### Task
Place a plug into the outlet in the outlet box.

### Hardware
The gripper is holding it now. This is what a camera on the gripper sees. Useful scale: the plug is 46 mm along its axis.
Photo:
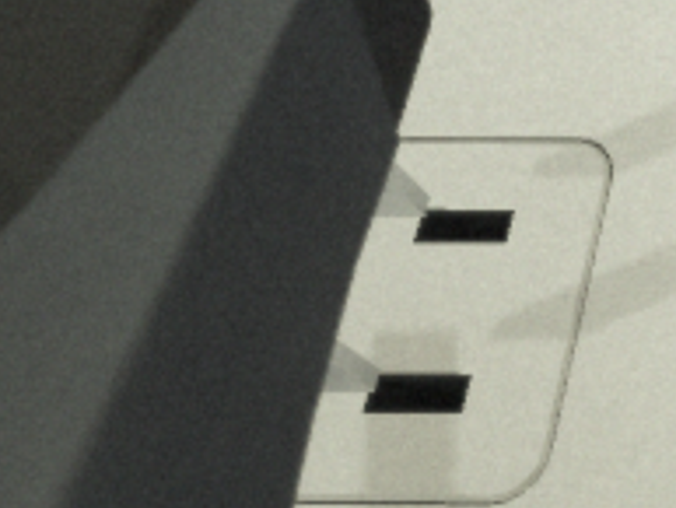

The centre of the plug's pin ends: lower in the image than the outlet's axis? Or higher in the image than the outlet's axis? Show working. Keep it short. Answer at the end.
Tip at [363, 292], outlet at [441, 307]
Gap along the axis ≈ 6.1 mm
Pushed straight in, it lands at [393, 316]
Its miss has a component of 9.4 px toward the bottom of the picture
Scale that way ≈ 13.67 px/mm
Offset = 9.4 / 13.67 = 0.7 mm
Final answer: lower

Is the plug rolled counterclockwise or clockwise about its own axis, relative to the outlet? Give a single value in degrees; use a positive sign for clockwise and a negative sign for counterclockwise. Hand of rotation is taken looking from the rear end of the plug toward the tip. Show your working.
Across its tip, its midline runs from [332, 392] to [392, 199]
Matched to the outlet, that would run from [332, 392] to [392, 199]
So it's rolled about 0°
Final answer: 0

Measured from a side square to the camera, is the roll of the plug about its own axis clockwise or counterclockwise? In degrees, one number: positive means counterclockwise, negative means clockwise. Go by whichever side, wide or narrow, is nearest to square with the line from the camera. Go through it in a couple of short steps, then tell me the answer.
Across its tip, its midline runs from [332, 392] to [392, 199]
Square to the camera, that would run from [286, 377] to [435, 212]
So it's rolled about 32° counterclockwise
Final answer: 32

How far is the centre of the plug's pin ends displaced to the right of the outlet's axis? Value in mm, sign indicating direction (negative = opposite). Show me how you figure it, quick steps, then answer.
Tip at [363, 292], outlet at [441, 307]
Gap along the axis ≈ 6.1 mm
Pushed straight in, it lands at [393, 316]
Its miss has a component of 45.3 px left
Scale that way ≈ 12.67 px/mm
Offset = 45.3 / 12.67 = 3.6 mm
Final answer: -3.6

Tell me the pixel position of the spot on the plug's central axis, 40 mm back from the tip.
[73, 64]

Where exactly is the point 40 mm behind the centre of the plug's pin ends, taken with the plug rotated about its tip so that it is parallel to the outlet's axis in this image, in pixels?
[73, 64]
